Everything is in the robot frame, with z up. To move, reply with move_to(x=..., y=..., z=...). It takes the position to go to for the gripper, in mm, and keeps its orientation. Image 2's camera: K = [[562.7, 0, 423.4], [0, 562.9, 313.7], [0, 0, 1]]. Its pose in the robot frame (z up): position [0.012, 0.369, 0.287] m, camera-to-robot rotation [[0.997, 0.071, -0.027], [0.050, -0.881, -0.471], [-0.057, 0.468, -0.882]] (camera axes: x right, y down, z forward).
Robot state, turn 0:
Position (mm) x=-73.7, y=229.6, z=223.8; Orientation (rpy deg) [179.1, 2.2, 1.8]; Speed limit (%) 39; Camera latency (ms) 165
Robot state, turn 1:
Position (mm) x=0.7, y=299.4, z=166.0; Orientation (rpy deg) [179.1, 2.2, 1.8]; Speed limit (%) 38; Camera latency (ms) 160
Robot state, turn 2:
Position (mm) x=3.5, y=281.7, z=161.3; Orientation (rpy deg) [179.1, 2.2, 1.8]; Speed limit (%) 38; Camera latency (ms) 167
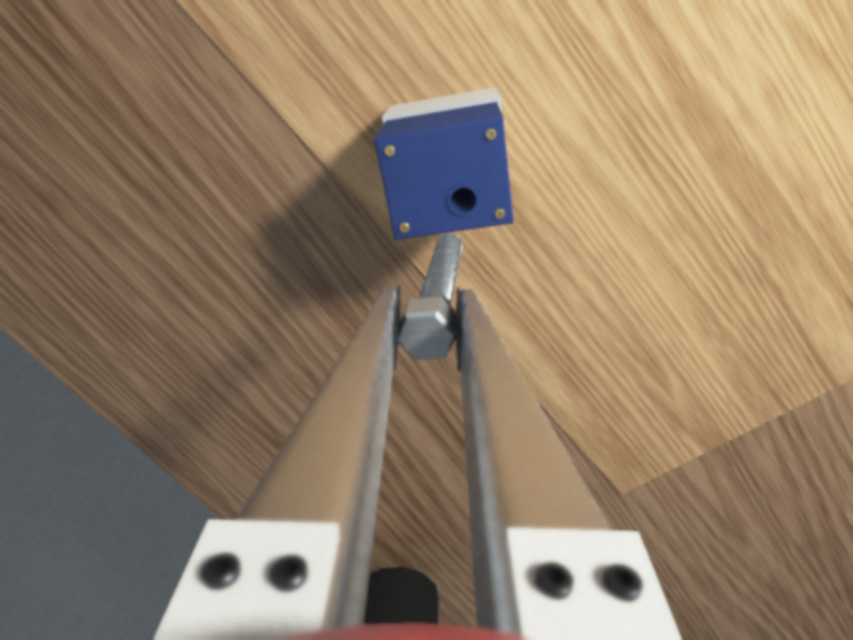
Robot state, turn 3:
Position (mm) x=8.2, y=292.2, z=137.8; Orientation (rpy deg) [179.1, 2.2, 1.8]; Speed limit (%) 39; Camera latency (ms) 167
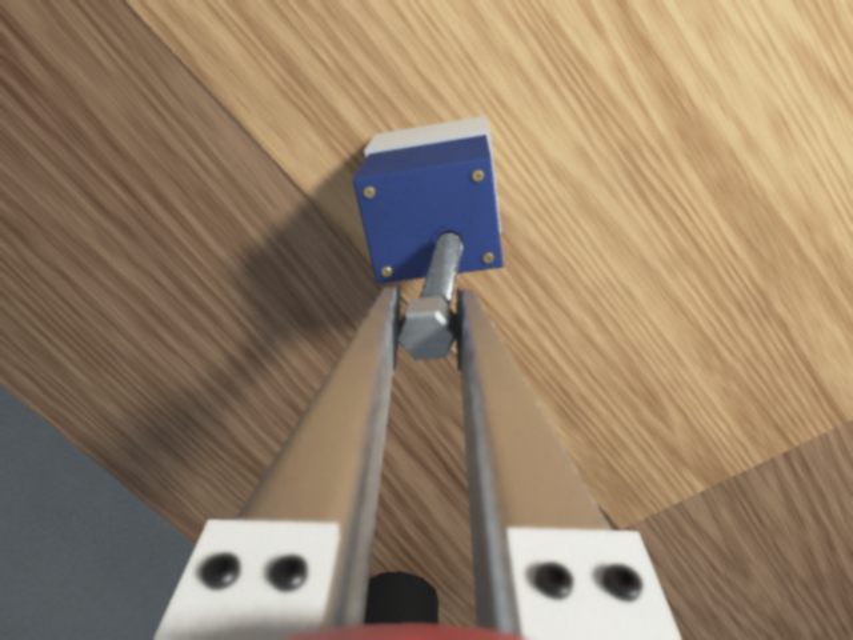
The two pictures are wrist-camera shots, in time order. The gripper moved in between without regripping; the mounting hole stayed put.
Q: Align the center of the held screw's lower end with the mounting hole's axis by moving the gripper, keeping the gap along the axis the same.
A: move_to(x=8.2, y=290.2, z=137.8)
